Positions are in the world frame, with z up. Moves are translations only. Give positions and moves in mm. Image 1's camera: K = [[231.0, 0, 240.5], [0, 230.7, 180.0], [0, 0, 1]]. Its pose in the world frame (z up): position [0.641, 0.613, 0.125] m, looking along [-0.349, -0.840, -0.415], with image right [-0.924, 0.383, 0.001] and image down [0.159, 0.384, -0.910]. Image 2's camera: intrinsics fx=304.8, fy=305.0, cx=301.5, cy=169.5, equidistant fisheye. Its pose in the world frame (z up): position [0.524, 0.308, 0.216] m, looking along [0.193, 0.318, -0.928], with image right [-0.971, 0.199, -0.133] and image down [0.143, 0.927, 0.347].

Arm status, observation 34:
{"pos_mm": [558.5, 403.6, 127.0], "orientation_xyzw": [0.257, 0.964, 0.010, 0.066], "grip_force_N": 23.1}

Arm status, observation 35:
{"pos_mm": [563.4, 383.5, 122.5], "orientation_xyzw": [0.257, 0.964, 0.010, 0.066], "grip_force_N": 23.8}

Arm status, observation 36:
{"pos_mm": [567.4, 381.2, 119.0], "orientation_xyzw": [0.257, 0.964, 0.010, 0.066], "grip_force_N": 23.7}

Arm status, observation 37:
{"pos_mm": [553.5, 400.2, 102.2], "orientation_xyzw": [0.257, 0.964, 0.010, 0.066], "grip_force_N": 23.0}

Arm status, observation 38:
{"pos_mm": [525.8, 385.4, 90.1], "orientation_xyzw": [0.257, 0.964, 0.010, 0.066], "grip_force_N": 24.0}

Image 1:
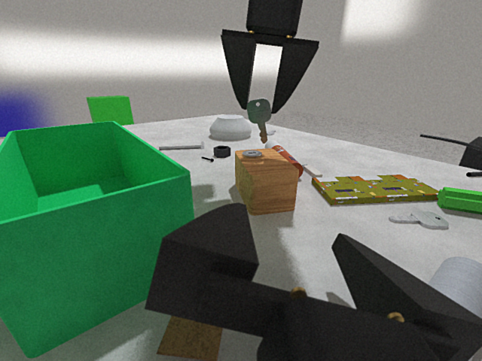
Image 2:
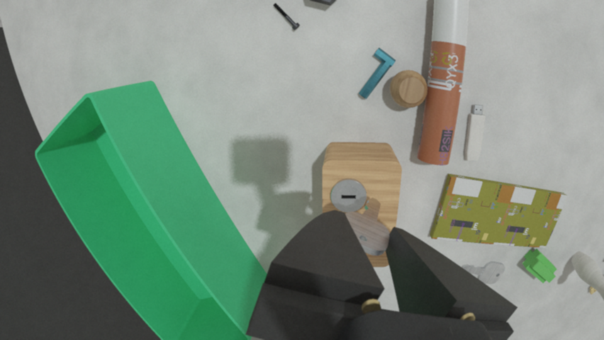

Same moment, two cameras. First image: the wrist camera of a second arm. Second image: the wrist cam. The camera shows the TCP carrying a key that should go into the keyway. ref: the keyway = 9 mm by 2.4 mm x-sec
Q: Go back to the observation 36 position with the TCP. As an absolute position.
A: [567.4, 381.2, 119.0]

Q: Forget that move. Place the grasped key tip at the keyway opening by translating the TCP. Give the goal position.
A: [540.8, 385.7, 80.6]

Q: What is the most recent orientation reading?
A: [0.257, 0.964, 0.010, 0.066]
